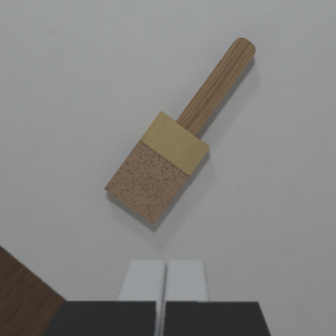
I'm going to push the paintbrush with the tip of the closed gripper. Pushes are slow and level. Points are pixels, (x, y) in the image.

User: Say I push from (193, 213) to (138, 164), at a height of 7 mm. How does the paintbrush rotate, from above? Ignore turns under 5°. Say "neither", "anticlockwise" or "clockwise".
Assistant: clockwise
